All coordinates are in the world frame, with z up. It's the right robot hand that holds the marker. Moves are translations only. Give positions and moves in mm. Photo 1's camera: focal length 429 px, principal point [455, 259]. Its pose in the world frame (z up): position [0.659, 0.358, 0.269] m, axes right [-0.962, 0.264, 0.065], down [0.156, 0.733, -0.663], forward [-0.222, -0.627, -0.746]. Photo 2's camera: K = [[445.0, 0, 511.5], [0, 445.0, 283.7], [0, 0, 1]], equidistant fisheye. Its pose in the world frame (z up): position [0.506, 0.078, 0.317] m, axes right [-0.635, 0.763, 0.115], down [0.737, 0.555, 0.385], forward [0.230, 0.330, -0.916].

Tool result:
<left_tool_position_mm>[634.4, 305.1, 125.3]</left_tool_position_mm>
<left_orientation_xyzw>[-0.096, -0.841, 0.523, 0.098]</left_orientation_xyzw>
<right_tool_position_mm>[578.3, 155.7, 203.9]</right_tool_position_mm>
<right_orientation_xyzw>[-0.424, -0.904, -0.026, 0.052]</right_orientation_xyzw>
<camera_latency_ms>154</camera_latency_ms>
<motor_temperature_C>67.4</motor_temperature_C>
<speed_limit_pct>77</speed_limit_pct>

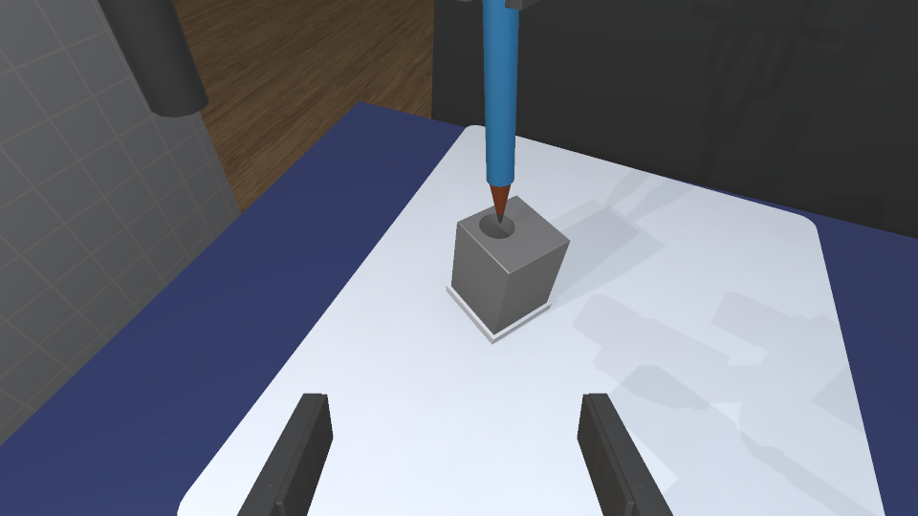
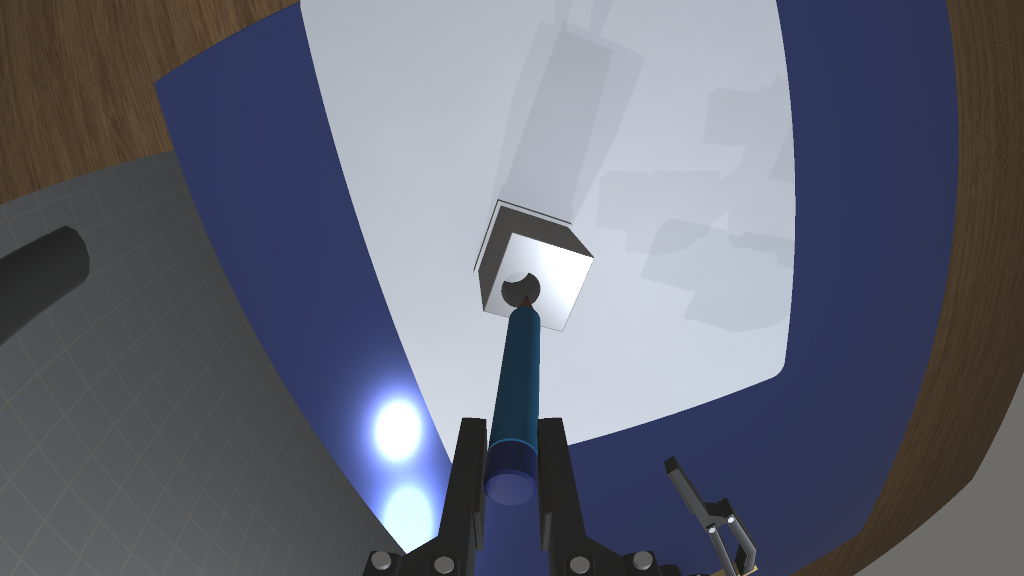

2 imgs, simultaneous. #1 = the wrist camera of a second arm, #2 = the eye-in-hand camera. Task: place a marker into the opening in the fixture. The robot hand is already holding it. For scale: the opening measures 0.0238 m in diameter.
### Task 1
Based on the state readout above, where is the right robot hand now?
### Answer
[578.3, 155.7, 203.9]
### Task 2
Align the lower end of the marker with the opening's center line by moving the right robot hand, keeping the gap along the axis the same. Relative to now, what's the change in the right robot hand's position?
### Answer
[0.0, -3.4, 0.0]
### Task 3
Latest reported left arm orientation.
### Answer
[-0.096, -0.841, 0.523, 0.098]
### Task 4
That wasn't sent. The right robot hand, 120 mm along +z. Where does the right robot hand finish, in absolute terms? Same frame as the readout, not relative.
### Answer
[578.3, 155.7, 323.9]
